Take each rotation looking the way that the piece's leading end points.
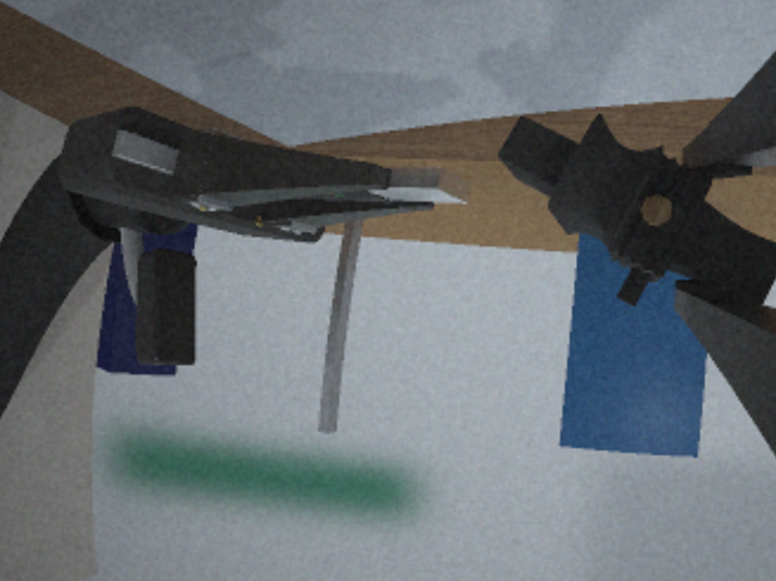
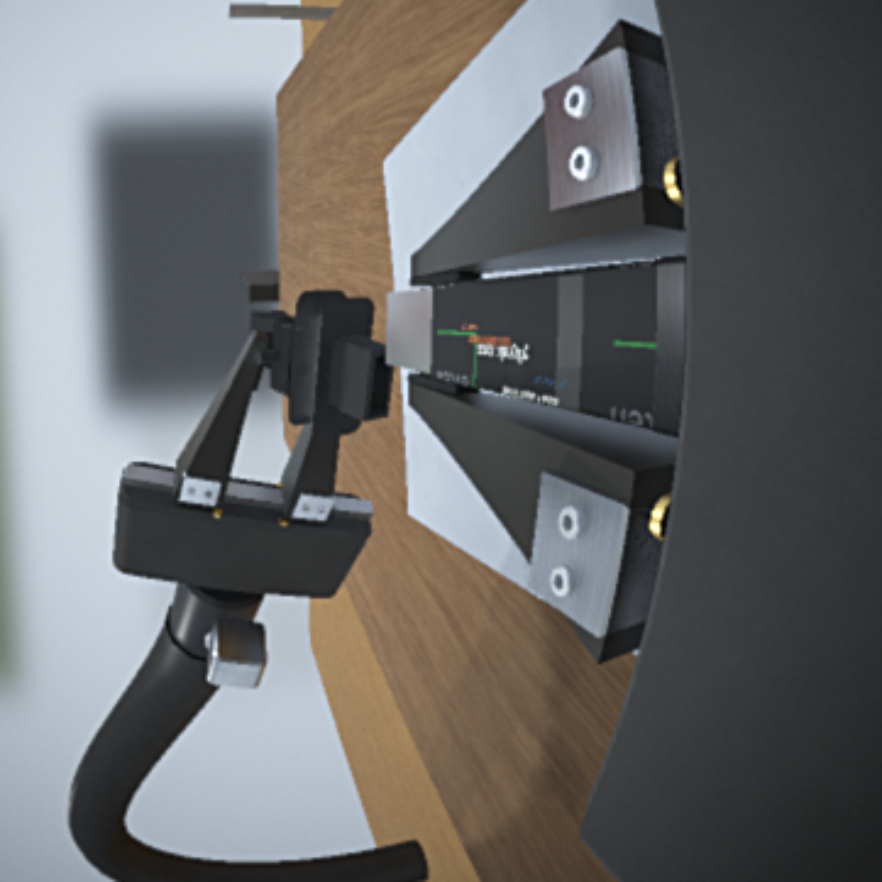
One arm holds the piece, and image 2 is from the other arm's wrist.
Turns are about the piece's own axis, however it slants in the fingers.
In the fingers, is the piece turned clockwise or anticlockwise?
Clockwise
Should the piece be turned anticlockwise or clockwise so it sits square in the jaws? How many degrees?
Anticlockwise, 11°
